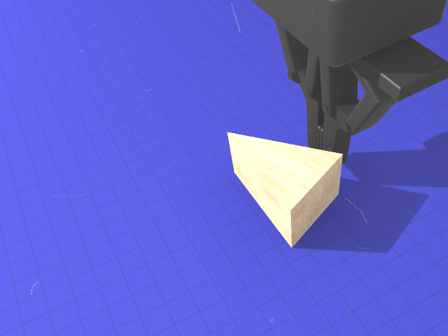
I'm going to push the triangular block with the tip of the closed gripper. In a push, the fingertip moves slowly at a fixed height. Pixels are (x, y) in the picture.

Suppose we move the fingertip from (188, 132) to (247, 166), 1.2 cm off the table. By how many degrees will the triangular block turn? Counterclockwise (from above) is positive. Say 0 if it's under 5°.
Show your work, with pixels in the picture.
In the picture, it goes mostly right.
The center of mass is at (286, 184). Projected to the push's height, it's at (286, 189).
The push's line passes through the center of mass.
Pushing right, through the center of mass, slides it with almost no turn.
Answer: 0
